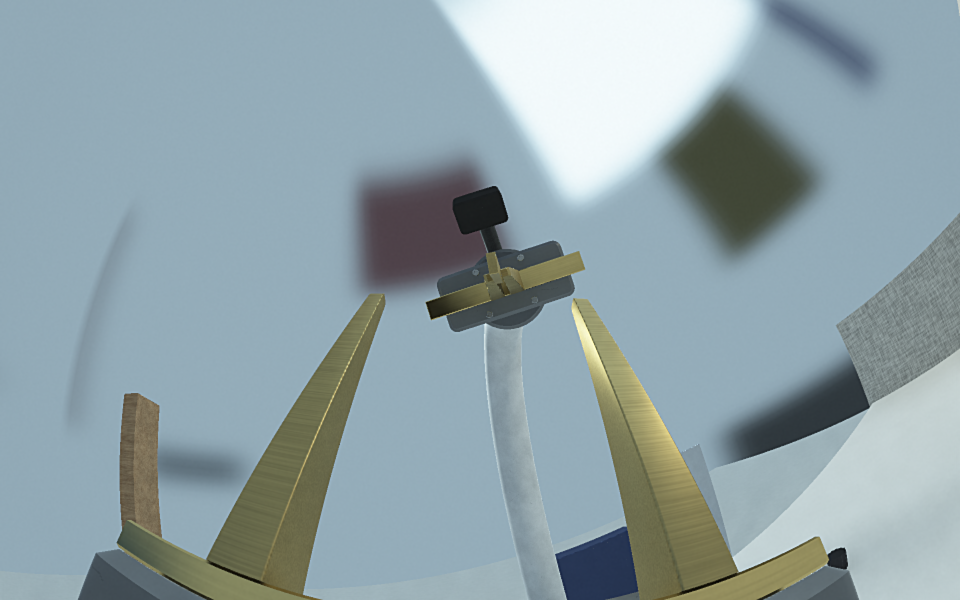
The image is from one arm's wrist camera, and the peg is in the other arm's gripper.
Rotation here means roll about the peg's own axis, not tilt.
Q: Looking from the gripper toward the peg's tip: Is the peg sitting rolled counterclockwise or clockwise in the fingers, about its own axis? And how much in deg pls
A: Counterclockwise, 8 degrees
